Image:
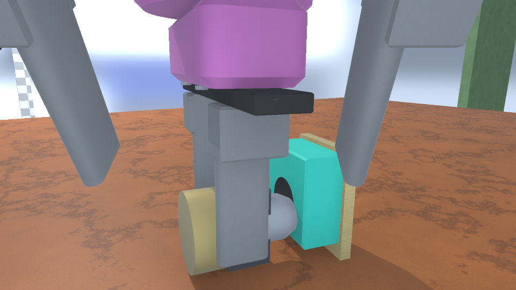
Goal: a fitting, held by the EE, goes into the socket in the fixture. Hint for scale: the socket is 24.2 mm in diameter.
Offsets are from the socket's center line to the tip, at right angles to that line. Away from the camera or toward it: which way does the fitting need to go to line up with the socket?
away
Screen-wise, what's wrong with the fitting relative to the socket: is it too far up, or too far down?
It's too far down on the screen.
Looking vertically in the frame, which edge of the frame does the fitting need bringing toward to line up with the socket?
The top edge
